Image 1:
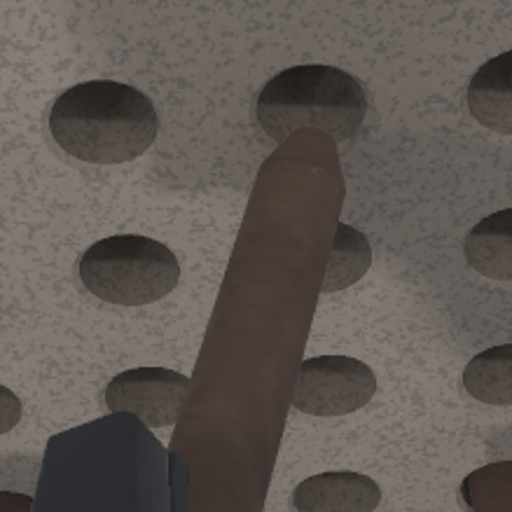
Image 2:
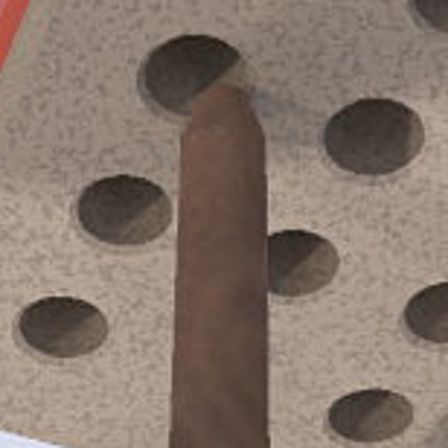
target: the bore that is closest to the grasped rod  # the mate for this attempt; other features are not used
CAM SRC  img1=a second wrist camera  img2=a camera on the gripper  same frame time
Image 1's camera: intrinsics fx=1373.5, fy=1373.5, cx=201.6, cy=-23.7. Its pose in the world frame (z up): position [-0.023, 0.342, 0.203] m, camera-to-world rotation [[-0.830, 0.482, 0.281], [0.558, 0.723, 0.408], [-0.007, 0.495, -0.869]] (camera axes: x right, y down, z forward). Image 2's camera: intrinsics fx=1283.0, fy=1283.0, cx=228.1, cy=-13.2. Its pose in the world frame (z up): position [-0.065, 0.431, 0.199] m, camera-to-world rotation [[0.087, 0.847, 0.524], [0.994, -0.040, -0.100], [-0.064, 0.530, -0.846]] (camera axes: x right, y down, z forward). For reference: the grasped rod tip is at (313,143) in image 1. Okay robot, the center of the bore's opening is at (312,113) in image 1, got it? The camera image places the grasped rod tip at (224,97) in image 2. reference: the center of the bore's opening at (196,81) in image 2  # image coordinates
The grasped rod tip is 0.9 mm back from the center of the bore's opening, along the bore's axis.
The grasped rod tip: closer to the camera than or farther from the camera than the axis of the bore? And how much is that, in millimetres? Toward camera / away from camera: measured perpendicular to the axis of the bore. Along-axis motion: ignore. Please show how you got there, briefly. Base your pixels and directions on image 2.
Image 2: leading end at (224,97), bore at (196,81)
Image 1: leading end at (313,143), bore at (312,113)
Let g be the gap along the axis, d the offset away from image 2's camera, and s the offset to the right in image 2
s ≈ 3.0 mm
In image 2 it looks 1.6 mm out along the axis: 0.61 g + 0.79 d - 0.01 s = 1.6
In image 1 it looks -0.2 mm across the axis (right is positive): -0.94 d + 0.35 s = -0.2
Solving: g = 0.9 mm, d = 1.3 mm
So: Farther, 1.3 mm

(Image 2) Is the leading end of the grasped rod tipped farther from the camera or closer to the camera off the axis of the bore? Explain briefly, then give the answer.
Leading end at (224,97)
30 mm back along its center line: (220,374)
If it were straight, that would be at (223,316)
The difference has a component of 70.7 px farther from the camera
At about 7.68 px/mm, that's 70.7 / 7.68 = 9.2 mm
Its tail end leans asin(9.2 / 30) = 18° that way, so its leading end points closer to the camera
So: Closer
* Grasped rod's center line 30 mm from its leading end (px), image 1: (237,401)
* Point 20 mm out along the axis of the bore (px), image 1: (327,258)
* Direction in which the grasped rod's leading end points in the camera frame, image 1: [0.27, -0.64, 0.71]
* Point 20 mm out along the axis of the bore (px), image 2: (191,215)
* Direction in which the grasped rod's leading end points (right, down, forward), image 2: [0.01, -0.78, 0.62]
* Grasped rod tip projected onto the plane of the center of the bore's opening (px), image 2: (224,92)
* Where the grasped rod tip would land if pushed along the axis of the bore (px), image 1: (312,138)
